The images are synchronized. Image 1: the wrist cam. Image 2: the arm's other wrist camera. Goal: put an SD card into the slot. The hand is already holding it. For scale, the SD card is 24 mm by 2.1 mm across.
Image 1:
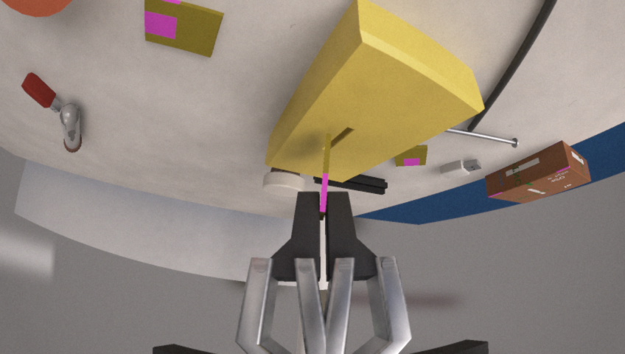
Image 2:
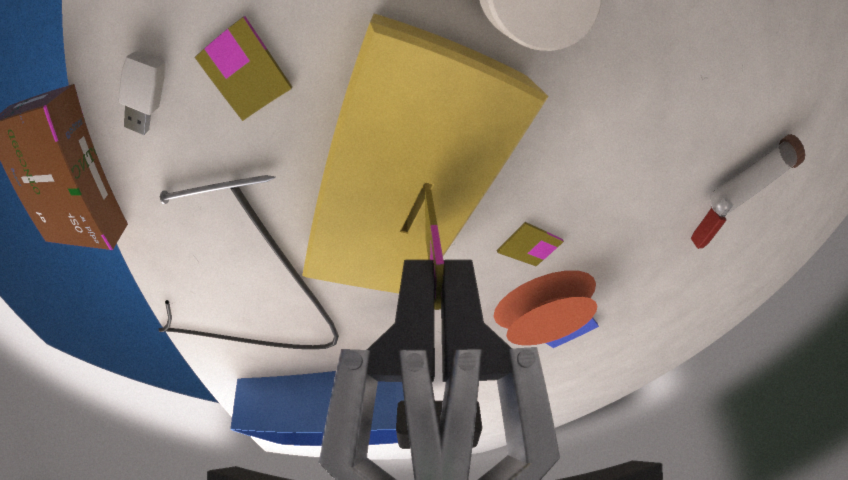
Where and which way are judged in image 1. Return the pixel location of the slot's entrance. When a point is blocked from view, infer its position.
[336, 140]

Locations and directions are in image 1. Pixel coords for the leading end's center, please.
[327, 146]

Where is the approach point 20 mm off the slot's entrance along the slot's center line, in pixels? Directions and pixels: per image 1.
[334, 181]

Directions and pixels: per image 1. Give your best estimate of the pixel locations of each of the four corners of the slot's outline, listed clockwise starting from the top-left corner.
[322, 148], [347, 127], [353, 129], [327, 150]

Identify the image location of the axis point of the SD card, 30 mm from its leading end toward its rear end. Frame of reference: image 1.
[322, 211]

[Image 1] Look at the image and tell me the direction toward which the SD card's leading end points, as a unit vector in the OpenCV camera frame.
[0.09, -0.95, 0.30]

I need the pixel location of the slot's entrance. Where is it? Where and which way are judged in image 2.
[415, 209]

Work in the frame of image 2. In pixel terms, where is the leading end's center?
[428, 215]

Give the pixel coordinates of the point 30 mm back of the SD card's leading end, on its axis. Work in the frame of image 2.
[438, 283]

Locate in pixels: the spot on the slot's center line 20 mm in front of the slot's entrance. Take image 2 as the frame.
[420, 250]

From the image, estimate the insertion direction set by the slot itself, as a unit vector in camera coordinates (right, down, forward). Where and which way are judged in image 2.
[-0.09, -0.73, 0.67]

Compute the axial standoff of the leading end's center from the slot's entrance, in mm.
3 mm

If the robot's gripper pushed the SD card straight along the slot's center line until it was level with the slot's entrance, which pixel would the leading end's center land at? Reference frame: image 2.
[427, 209]

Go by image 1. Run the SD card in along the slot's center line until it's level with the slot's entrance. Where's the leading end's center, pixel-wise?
[327, 139]

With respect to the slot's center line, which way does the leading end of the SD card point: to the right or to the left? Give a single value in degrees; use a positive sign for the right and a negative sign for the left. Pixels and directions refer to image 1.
0

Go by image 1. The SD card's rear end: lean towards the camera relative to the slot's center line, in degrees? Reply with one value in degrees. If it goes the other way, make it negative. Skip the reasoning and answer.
0

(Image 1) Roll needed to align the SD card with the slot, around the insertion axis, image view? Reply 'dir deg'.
cw 23

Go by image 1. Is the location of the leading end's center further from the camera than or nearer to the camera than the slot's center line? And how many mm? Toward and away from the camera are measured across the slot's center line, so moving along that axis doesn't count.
0 mm

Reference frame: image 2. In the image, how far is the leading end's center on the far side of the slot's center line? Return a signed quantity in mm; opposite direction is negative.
0
